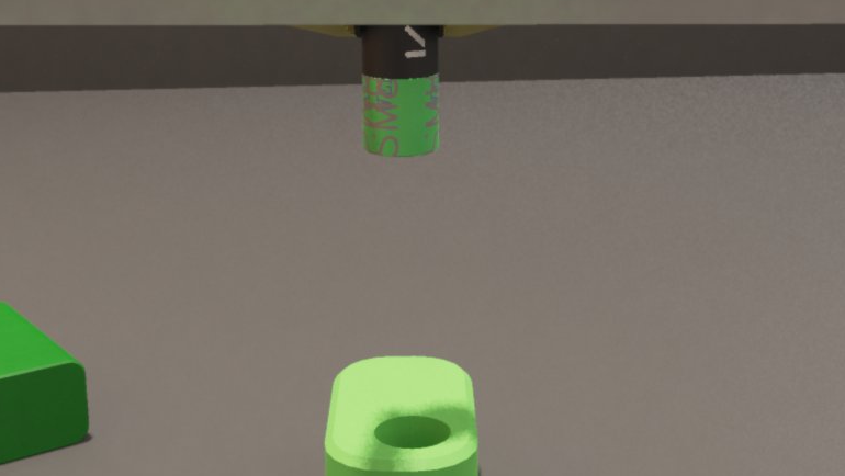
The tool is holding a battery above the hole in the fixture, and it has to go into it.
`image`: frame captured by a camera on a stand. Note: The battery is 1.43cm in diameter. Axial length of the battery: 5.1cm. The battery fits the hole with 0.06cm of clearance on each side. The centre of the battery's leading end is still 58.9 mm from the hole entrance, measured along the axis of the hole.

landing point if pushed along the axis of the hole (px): (403, 435)
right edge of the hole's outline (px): (451, 431)
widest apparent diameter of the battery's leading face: 75 px
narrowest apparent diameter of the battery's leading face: 17 px
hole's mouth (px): (412, 431)
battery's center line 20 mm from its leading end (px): (399, 44)
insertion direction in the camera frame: [0.01, 0.97, 0.24]
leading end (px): (401, 149)
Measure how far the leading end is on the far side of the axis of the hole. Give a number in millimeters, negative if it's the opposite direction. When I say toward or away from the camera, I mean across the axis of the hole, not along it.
-2
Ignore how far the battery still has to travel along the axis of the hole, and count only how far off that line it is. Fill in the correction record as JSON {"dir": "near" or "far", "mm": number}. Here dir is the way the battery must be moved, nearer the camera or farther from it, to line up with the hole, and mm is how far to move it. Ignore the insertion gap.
{"dir": "far", "mm": 2}
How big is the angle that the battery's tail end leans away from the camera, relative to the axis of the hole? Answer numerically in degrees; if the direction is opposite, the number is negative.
-0.1
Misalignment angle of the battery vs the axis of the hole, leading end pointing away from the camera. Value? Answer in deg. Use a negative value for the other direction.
0.1
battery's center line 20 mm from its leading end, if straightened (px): (400, 44)
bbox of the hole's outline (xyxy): [374, 415, 450, 448]
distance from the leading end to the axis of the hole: 3 mm
